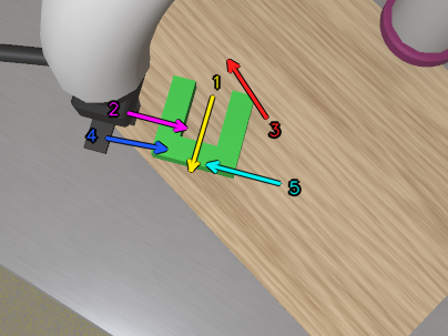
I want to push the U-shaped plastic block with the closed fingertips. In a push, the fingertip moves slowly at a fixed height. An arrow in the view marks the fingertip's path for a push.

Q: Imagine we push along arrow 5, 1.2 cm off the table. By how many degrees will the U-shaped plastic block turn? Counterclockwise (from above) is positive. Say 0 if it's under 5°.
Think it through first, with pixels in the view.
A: The push goes from [279, 183] to [208, 164].
In the view, it goes mostly left.
The center of mass is at [202, 132].
The push's line passes below the center of mass.
Pushing left, below the center of mass, turns it clockwise.
Answer: -17
